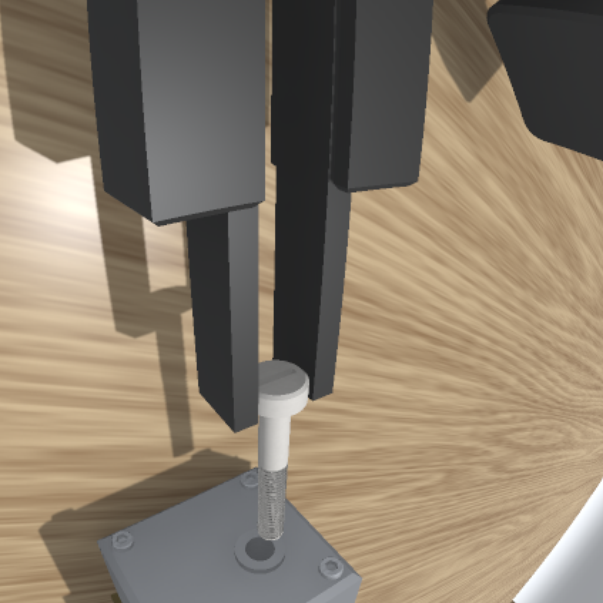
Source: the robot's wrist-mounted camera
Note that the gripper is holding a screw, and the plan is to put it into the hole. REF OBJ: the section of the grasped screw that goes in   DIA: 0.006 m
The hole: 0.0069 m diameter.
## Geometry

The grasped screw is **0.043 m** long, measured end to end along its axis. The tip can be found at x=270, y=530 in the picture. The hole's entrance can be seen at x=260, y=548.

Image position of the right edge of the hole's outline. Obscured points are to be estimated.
x=274, y=549

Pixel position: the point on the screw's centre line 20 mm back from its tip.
x=272, y=470

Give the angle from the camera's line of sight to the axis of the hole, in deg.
35

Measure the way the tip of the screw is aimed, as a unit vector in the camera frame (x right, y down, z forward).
[0.01, 0.77, 0.63]

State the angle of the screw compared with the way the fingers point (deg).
0

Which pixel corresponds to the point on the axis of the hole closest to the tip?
x=260, y=536

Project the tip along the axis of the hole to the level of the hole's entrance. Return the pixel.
x=269, y=543

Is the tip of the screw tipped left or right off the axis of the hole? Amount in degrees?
0 degrees

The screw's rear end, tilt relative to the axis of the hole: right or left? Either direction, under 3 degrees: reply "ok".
ok

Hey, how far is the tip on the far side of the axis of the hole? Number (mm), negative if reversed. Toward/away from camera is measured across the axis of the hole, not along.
2

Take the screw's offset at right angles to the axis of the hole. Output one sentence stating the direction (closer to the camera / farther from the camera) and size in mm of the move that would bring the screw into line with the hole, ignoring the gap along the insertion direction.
Move it 2 mm closer to the camera.
